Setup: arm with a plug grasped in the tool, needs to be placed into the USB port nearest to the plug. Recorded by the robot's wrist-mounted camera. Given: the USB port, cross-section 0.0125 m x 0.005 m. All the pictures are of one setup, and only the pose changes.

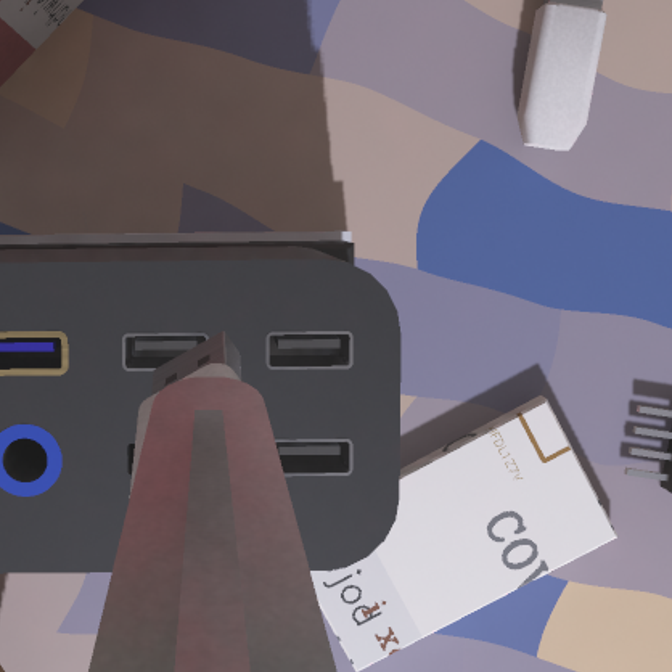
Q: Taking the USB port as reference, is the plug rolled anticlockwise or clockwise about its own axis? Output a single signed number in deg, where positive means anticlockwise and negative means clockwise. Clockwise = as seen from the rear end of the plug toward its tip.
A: 32
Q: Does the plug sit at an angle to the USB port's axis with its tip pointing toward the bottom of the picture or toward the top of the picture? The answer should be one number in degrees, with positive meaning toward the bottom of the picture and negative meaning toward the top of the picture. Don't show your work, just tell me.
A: -21
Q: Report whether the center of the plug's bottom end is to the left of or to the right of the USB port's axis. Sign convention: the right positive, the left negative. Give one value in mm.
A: 5

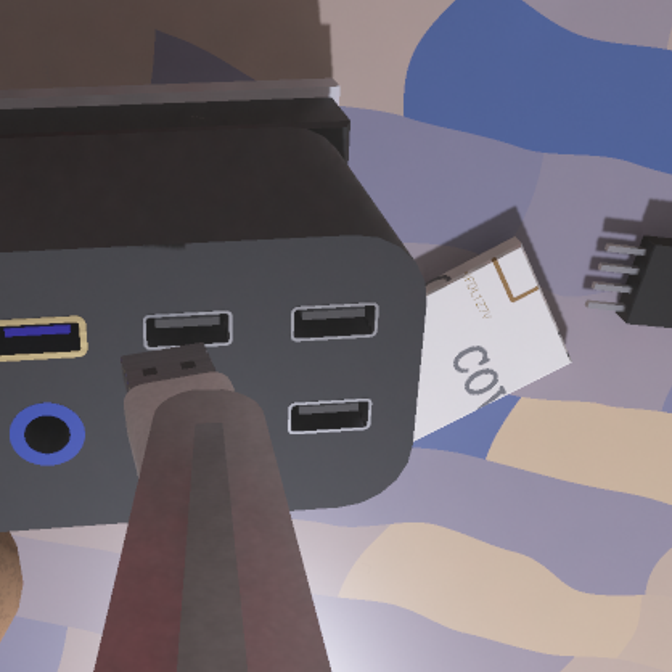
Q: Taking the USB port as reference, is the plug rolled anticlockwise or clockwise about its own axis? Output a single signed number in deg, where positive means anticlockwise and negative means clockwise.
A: 4
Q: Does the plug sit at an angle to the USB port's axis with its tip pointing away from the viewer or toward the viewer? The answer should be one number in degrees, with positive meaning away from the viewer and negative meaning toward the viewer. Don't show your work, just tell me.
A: -1
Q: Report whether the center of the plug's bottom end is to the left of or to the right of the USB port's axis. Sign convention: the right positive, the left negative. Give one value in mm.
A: -4

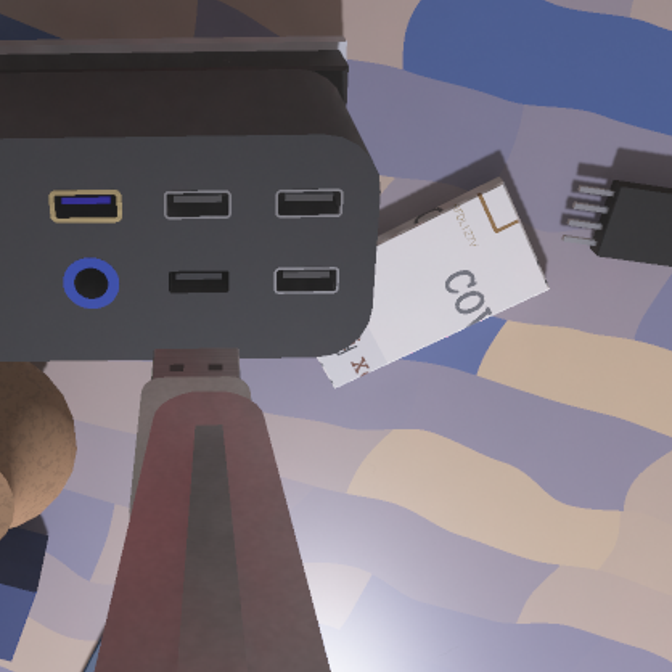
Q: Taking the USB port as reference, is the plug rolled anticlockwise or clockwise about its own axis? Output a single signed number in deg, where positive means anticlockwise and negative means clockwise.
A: 0
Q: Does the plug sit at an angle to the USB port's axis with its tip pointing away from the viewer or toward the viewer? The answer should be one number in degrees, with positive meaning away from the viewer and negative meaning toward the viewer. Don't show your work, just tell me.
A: 0
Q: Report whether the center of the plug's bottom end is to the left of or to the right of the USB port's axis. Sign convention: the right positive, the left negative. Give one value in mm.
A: 0

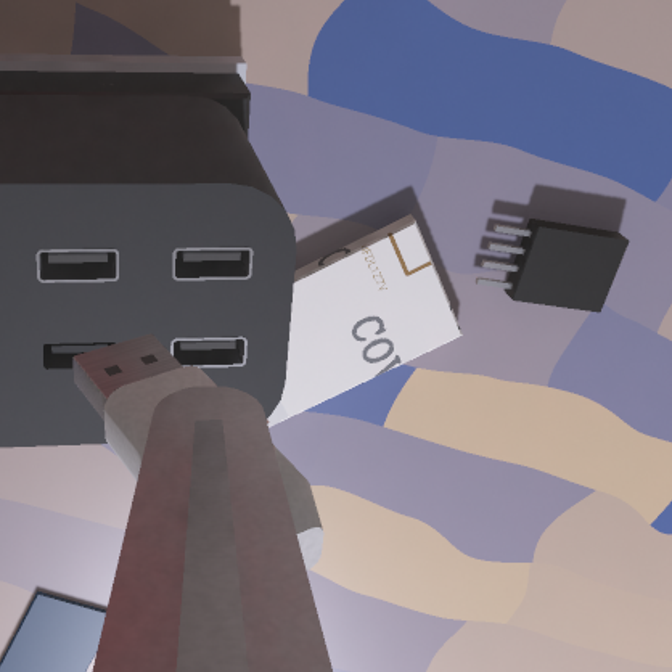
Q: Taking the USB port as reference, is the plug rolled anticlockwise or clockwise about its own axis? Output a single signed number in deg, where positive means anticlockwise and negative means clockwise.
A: 3
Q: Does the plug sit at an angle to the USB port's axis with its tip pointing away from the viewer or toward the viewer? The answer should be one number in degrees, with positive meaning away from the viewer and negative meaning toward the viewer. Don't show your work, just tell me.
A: -6
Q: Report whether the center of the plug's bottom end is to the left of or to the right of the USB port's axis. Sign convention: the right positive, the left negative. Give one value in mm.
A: 5

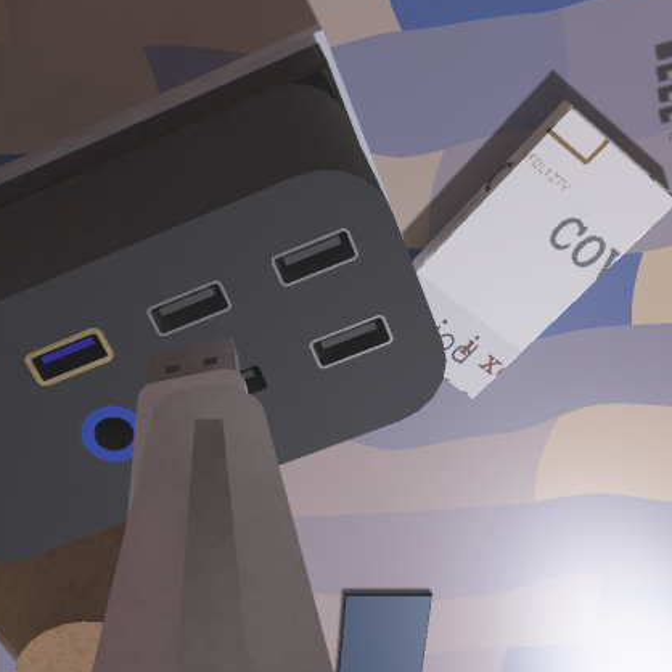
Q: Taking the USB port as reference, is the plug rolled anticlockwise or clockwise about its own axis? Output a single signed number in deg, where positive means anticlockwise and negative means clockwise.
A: -11
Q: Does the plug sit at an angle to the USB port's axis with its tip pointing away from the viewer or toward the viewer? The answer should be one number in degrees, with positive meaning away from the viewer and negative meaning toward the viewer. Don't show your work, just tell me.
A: -1
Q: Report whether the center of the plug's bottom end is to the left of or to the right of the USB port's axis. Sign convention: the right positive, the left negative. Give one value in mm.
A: 1

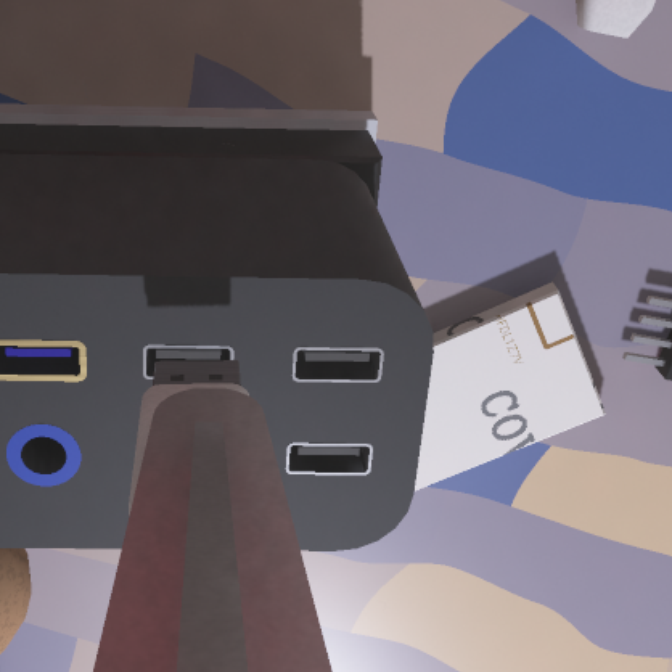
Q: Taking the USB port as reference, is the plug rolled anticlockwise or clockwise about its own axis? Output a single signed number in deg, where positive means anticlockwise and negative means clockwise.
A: 2
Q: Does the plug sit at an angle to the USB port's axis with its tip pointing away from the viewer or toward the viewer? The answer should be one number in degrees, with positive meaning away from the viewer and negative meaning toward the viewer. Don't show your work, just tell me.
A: 4
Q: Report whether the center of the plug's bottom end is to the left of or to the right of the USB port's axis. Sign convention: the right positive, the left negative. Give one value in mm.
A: 1

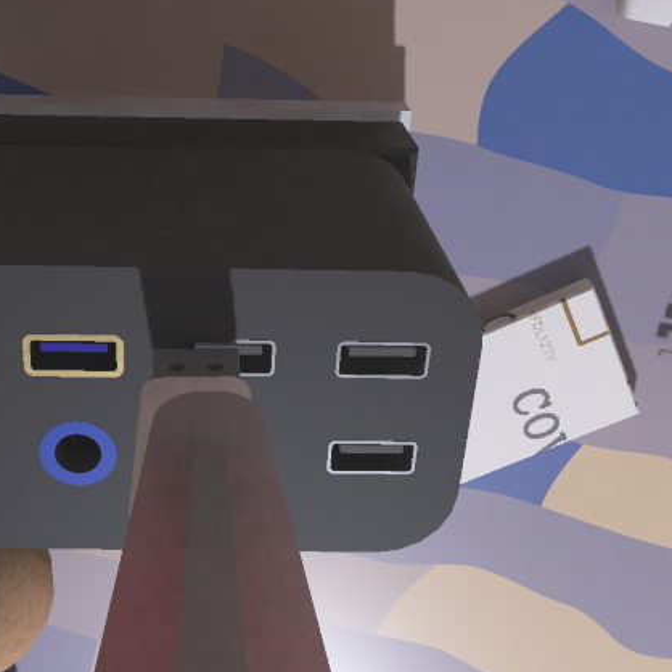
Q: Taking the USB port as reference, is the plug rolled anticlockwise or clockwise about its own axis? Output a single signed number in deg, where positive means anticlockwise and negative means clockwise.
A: 2
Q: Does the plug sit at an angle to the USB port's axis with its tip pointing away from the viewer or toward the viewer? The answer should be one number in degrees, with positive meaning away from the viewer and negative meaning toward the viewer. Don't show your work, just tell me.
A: 0
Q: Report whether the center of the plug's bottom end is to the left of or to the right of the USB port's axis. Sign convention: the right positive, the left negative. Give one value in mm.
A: -5
